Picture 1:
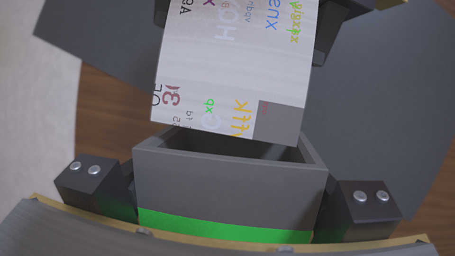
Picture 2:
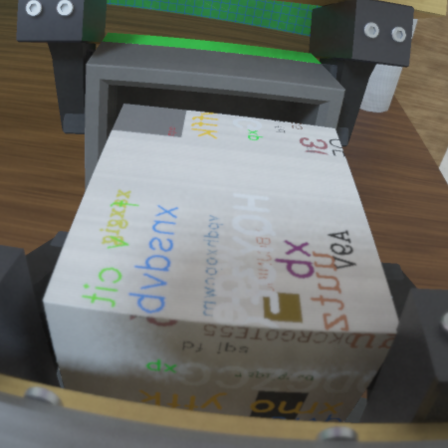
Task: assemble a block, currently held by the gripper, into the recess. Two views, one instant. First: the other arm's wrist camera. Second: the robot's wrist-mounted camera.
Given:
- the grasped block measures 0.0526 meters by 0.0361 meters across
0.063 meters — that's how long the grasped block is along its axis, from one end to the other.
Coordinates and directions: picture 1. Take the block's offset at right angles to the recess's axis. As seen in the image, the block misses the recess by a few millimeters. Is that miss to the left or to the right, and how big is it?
To the left, 3.5 mm
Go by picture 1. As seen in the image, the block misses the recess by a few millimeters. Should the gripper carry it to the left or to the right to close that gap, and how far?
To the right, 3.5 mm
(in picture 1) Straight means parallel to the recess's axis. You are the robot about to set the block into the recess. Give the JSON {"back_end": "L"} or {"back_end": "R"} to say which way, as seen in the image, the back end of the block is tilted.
{"back_end": "R"}
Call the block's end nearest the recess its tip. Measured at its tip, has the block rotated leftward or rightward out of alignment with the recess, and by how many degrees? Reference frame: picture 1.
Leftward, 5°
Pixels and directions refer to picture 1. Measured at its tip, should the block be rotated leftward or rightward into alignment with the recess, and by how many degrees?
Rightward, 5°
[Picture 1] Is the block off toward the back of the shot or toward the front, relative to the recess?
Toward the back
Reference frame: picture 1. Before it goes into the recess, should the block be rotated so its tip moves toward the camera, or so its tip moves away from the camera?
It should be rotated so its tip moves away from the camera.
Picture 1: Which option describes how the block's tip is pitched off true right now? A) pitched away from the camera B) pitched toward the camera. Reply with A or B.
B
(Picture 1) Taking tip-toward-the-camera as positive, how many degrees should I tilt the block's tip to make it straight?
-5 degrees
